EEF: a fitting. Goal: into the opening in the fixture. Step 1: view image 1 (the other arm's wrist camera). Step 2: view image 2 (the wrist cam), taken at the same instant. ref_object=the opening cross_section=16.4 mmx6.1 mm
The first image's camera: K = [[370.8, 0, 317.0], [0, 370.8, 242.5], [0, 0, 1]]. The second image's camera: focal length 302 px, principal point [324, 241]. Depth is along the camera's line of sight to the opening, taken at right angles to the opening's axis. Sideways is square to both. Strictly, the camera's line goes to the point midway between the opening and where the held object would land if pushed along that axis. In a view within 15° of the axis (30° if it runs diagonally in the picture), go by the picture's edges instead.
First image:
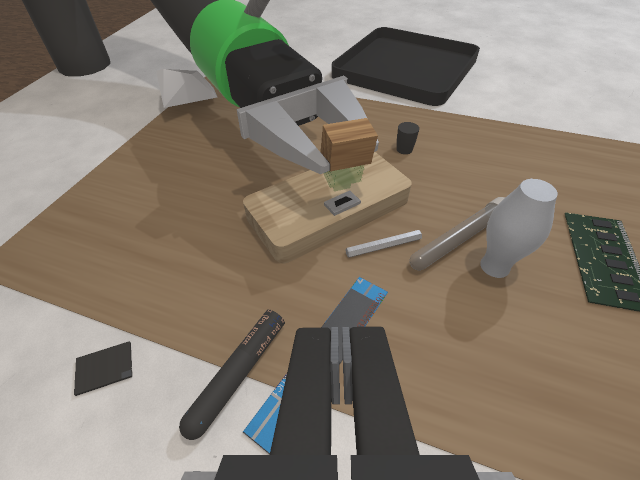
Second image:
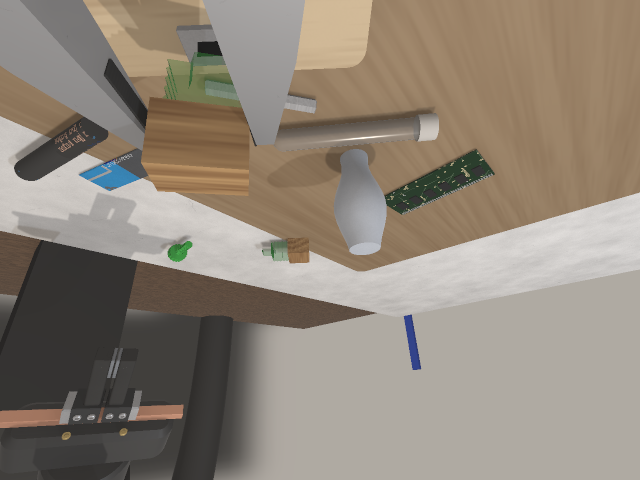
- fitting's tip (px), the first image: [340, 187]
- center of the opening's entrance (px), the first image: [342, 200]
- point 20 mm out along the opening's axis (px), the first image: [343, 180]
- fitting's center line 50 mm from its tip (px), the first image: [349, 135]
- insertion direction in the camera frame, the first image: [0.01, 0.65, 0.76]
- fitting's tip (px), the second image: [209, 58]
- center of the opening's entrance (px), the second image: [214, 48]
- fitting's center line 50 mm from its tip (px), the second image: [201, 171]
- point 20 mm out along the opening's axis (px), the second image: [209, 81]
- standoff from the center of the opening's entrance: 11 mm
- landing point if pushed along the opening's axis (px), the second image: [212, 41]
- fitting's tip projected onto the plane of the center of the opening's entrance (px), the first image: [340, 198]
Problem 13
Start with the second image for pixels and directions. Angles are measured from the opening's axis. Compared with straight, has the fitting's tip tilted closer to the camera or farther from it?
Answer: Closer to the camera.
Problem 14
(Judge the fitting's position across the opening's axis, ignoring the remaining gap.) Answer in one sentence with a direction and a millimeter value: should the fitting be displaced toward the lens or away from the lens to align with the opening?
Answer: It should be displaced 3 mm away from the lens.
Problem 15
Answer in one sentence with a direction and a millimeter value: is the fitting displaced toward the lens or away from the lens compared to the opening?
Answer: It is displaced 3 mm toward the lens.
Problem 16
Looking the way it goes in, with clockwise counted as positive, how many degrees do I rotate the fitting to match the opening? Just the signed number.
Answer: -14
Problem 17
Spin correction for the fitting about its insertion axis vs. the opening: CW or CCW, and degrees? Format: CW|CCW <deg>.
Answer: CCW 14
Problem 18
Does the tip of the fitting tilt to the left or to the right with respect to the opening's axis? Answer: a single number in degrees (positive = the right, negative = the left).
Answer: -4
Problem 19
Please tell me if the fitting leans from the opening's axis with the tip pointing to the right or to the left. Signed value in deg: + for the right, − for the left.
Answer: -4
